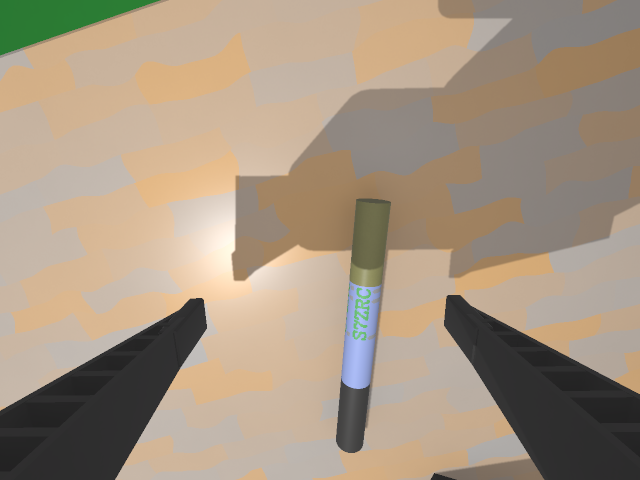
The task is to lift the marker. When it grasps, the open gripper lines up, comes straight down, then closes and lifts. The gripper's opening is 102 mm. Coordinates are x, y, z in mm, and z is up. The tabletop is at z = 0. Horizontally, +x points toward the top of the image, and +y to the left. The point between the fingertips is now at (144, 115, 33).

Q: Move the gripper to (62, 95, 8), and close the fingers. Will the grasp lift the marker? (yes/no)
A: yes

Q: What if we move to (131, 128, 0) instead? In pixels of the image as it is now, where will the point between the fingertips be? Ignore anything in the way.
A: (299, 306)

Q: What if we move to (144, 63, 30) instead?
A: (444, 309)

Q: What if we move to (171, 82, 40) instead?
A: (411, 257)
